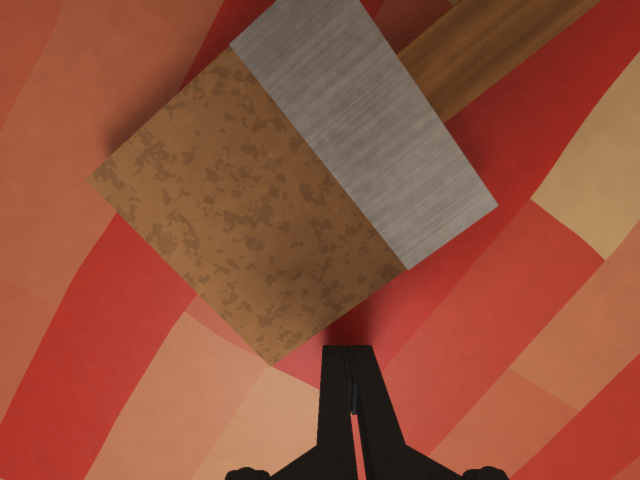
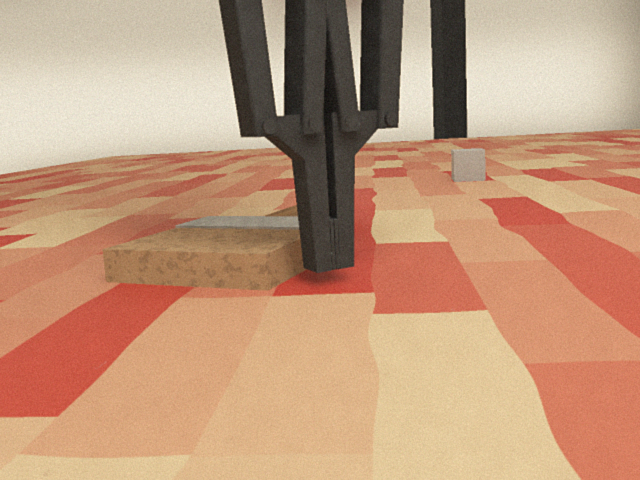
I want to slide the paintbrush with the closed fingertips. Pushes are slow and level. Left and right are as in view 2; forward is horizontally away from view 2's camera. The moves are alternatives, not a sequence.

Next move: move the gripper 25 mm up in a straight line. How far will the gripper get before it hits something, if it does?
All the way

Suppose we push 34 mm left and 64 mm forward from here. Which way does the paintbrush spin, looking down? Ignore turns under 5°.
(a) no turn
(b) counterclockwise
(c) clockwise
c

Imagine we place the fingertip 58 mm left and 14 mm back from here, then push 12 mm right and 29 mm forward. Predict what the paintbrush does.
It slides along with almost no turn.

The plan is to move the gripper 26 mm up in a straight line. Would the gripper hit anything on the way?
No.

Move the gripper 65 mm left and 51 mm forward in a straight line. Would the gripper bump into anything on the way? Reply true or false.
true

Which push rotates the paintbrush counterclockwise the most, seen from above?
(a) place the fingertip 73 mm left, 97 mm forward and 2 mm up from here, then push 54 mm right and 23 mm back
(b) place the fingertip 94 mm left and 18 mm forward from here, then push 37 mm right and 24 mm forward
(b)

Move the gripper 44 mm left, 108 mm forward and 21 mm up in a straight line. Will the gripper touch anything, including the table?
Yes.

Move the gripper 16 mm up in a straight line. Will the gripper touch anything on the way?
No

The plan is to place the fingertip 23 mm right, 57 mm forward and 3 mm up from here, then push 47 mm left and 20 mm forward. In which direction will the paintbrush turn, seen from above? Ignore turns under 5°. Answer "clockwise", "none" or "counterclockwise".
counterclockwise
